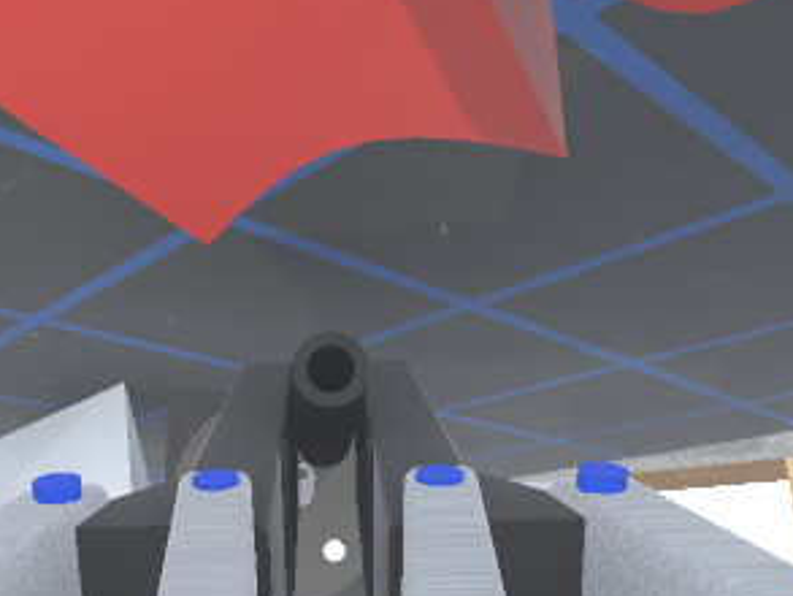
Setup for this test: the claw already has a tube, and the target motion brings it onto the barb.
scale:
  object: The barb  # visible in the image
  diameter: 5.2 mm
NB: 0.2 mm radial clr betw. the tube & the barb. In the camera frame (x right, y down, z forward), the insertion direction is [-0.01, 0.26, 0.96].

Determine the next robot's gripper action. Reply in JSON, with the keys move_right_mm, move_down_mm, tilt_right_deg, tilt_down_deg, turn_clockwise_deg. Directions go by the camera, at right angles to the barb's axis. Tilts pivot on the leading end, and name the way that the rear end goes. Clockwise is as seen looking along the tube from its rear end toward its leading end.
{"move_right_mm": -3.3, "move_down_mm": 0.3, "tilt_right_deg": 1, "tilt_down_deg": -3, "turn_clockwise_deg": 0}
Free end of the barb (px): [302, 473]
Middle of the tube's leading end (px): [323, 441]
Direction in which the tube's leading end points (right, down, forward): [0.01, 0.22, 0.98]
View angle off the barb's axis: 10.4°
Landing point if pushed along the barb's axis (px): [319, 471]
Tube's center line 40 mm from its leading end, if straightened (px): [334, 373]
